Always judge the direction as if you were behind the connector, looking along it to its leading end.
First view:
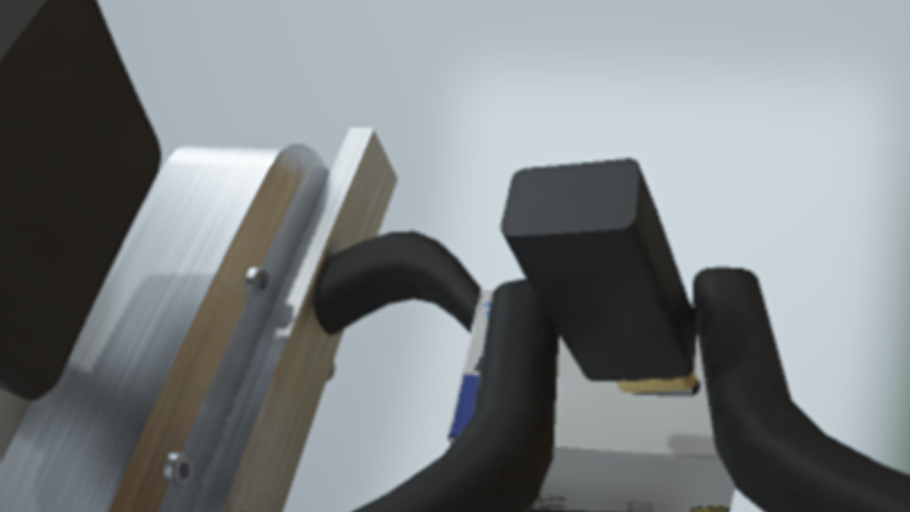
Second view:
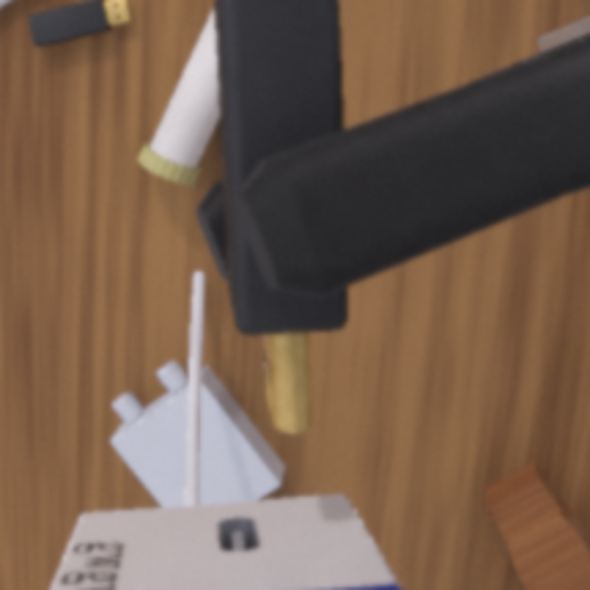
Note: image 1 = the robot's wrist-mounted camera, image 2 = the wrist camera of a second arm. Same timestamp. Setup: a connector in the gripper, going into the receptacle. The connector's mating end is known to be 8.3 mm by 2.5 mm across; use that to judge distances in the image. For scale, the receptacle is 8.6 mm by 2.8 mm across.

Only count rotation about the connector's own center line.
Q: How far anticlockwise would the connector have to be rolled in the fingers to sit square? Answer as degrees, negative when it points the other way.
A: 7.5
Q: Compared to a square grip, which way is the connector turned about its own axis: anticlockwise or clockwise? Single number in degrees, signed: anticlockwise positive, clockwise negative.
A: -7.5
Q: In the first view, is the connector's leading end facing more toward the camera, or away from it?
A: away
